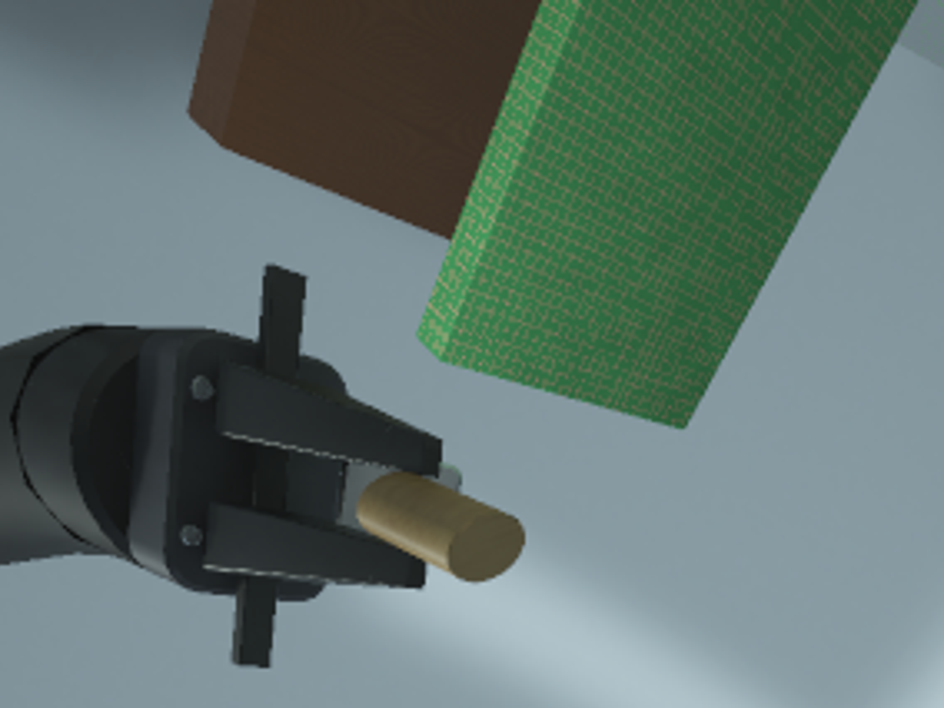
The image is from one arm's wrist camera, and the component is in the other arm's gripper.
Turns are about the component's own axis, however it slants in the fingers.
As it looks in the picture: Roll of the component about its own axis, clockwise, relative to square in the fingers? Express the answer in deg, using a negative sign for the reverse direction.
-25.9
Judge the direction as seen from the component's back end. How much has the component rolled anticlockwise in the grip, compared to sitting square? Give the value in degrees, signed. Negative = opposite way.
-25.9
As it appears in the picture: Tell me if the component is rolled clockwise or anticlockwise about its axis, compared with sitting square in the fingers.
anticlockwise
